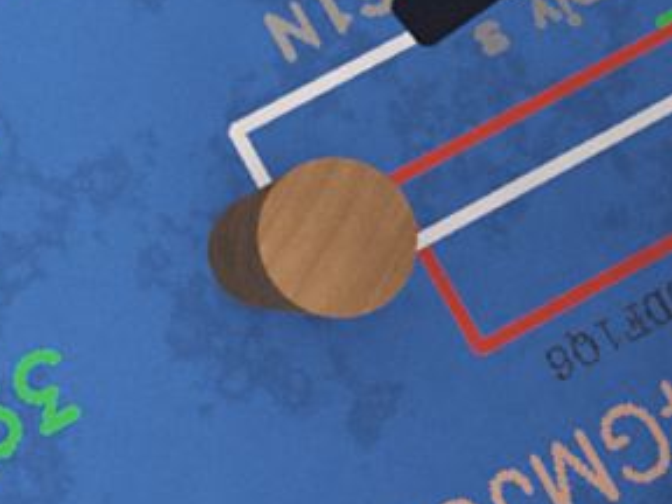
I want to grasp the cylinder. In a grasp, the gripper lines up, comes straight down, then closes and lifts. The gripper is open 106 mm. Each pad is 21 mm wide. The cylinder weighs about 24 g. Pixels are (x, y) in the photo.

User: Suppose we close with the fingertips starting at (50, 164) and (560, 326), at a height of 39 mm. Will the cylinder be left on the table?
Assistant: No
